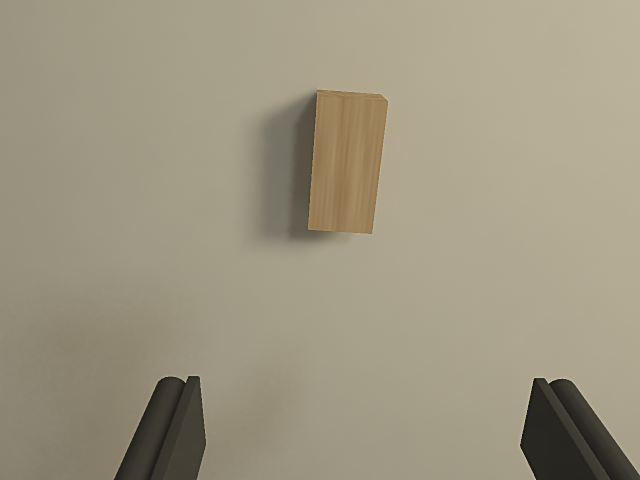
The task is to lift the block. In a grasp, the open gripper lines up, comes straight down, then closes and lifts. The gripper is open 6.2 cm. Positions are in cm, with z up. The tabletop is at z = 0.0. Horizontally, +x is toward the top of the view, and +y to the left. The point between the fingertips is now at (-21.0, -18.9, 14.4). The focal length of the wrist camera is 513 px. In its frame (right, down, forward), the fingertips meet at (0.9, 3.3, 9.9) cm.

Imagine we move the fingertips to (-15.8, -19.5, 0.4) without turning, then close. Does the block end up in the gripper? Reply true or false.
false
